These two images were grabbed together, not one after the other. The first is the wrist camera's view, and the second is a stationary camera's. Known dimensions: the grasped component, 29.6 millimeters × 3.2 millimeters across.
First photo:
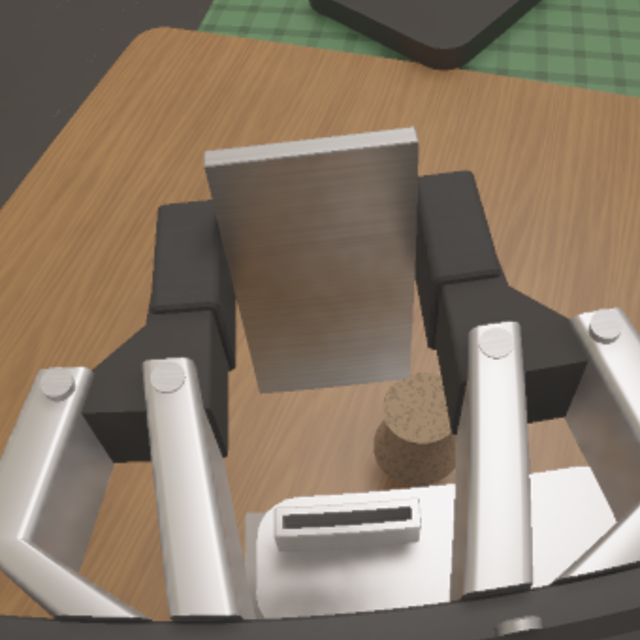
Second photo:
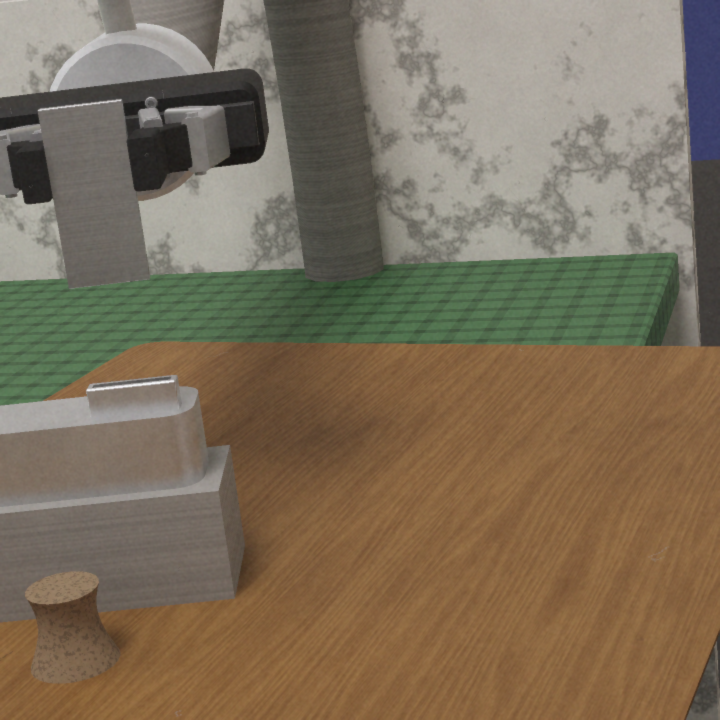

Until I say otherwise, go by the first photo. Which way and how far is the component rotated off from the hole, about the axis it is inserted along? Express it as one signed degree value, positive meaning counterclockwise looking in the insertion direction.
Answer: +2°
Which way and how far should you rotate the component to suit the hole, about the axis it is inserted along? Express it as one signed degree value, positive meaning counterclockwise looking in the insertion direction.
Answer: -2°
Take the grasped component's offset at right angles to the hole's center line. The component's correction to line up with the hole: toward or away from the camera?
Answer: Toward
